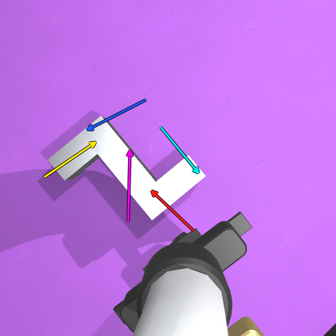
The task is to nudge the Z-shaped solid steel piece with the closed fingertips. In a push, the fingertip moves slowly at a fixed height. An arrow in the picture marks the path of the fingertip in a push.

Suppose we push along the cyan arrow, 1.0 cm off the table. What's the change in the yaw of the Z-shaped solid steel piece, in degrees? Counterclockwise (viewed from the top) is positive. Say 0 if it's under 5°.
-15
